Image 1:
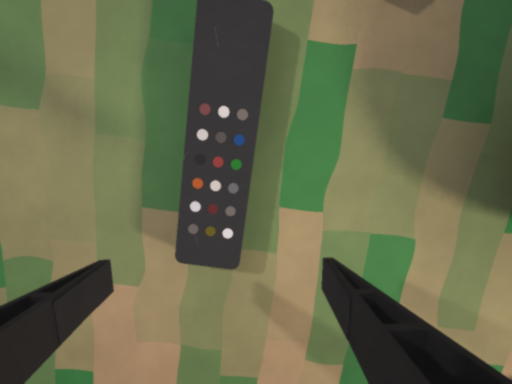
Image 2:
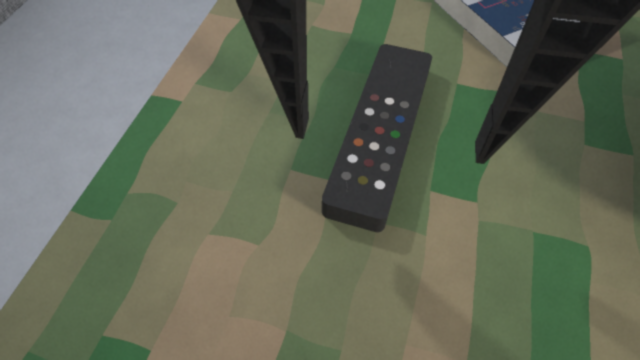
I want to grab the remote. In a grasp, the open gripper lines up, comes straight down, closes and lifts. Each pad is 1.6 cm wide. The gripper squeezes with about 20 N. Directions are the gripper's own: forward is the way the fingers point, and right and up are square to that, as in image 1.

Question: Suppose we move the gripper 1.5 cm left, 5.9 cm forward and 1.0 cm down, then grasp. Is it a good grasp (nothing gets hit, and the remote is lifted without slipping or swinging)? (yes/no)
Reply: yes
